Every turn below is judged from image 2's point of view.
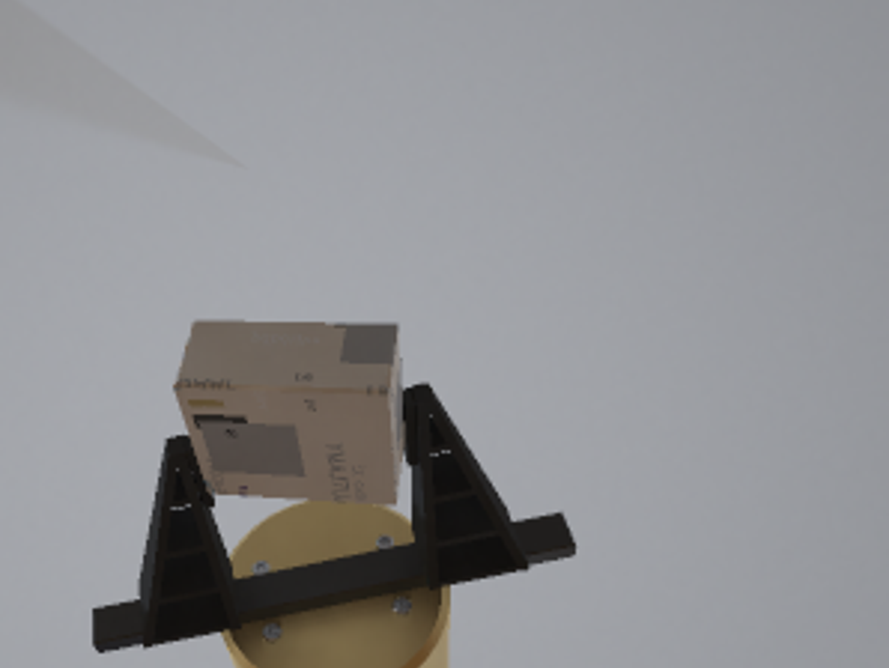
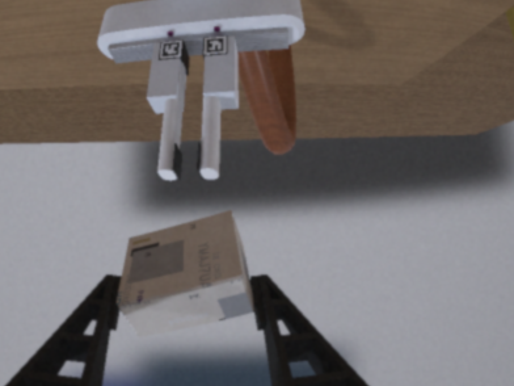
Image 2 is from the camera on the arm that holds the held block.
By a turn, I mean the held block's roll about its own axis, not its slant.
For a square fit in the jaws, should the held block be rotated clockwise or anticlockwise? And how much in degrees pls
18.9° clockwise
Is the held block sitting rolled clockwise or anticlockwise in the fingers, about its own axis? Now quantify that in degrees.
18.9° anticlockwise
